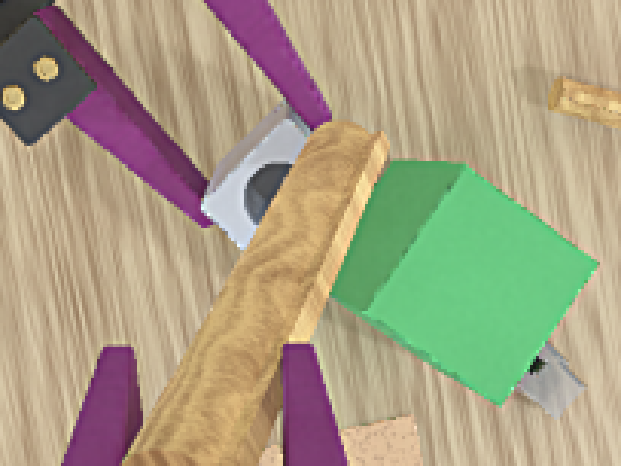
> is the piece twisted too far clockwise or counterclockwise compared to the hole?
clockwise
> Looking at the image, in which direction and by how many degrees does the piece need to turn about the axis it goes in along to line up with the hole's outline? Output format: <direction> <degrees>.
counterclockwise 20
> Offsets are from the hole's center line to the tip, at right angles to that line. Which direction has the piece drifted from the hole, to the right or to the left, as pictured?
It has drifted to the right.
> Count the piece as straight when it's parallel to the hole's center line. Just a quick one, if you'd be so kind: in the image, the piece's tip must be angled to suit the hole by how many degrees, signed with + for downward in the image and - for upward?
+12°
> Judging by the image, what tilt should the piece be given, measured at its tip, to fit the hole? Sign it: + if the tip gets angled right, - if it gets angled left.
-12°
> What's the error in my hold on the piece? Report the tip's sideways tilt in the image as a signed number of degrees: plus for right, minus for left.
12°
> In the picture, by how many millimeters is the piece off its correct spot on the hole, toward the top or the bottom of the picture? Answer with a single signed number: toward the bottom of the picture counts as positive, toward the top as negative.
-8.6 mm
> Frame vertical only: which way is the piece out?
Toward the top
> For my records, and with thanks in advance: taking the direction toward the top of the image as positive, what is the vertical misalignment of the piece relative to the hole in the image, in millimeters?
+8.6 mm
